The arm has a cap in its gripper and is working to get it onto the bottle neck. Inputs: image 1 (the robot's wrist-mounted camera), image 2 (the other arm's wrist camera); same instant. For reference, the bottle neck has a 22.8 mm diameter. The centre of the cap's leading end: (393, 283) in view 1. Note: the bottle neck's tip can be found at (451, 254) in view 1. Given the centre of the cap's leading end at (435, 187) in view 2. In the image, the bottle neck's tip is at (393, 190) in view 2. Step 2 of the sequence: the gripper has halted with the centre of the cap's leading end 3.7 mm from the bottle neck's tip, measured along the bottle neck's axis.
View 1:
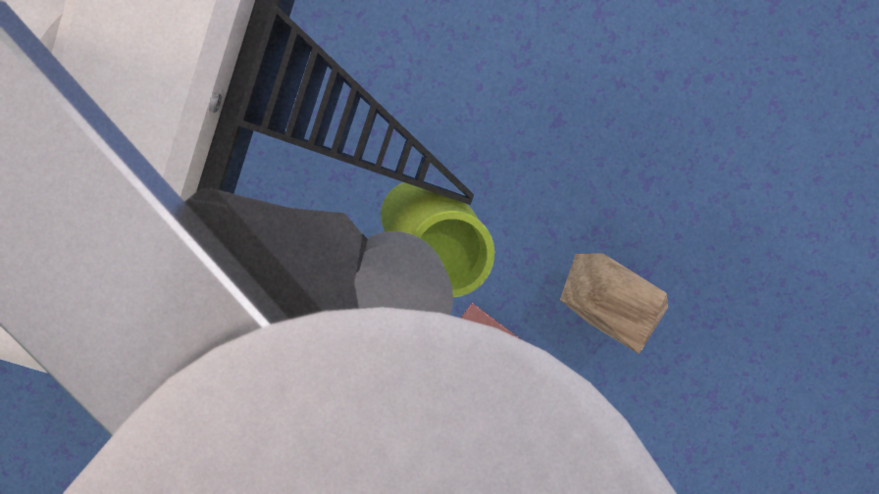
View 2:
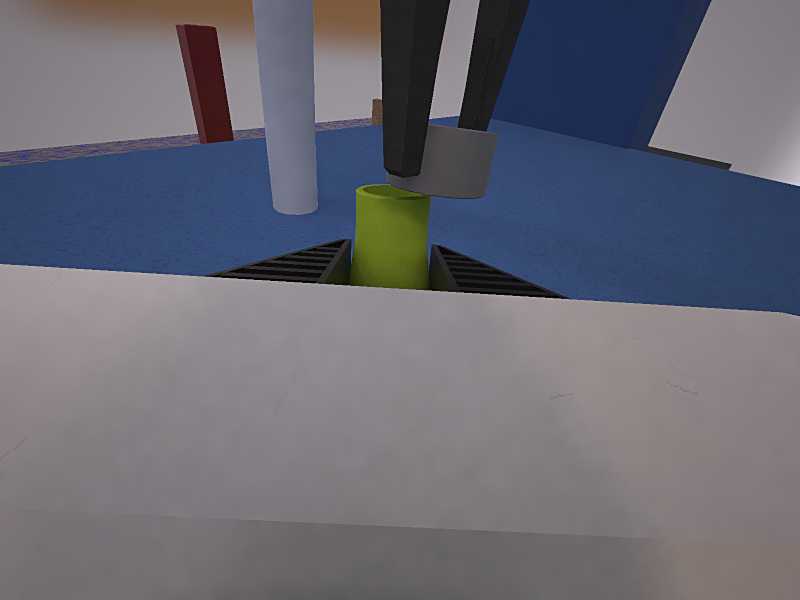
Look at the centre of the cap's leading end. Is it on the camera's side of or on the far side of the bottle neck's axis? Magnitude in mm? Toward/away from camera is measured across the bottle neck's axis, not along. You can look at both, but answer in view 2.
Camera's side, 12 mm
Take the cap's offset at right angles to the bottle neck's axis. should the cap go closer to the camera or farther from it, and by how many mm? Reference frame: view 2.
farther from the camera, 12 mm
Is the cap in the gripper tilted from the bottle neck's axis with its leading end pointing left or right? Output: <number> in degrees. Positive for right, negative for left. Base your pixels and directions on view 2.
-4
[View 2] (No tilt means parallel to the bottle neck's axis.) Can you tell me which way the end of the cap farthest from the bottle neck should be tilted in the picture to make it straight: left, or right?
Left
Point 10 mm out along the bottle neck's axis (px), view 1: (457, 261)
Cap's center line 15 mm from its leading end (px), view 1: (395, 299)
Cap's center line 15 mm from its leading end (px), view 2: (445, 127)
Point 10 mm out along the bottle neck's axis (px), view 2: (395, 155)
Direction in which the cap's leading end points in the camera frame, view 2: [-0.12, 0.90, 0.43]
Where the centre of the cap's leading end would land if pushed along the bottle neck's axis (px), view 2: (434, 201)
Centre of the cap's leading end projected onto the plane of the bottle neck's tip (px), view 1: (392, 280)
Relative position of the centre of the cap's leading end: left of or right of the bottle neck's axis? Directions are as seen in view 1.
Left
